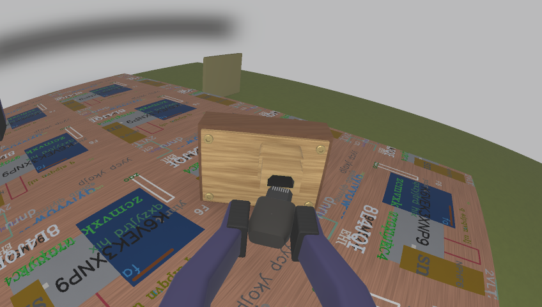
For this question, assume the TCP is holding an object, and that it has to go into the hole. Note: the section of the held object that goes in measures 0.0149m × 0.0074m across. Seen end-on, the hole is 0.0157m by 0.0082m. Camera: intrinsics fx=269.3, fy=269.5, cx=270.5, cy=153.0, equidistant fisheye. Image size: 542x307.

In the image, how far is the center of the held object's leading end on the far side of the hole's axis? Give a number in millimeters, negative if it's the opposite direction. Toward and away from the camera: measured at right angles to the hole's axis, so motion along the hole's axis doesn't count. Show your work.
Tip at (280, 192), hole at (280, 181)
Gap along the axis ≈ 2.7 mm
Pushed straight in, it lands at (280, 189)
Its miss has a component of 8.1 px away from the camera
Scale that way ≈ 1.37 px/mm
Offset = 8.1 / 1.37 = 5.9 mm
So: 5.9
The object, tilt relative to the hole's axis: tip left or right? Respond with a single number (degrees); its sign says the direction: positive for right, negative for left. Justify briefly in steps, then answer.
Tip at (280, 192)
30 mm back along its center line: (270, 226)
If it were straight, that would be at (281, 226)
The difference has a component of 11.7 px left
At about 1.98 px/mm, that's 11.7 / 1.98 = 5.9 mm
Its tail end leans asin(5.9 / 30) = 11° that way, so its tip points right
So: 11
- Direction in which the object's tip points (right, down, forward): [0.20, -0.46, 0.86]
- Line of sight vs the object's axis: 37 deg
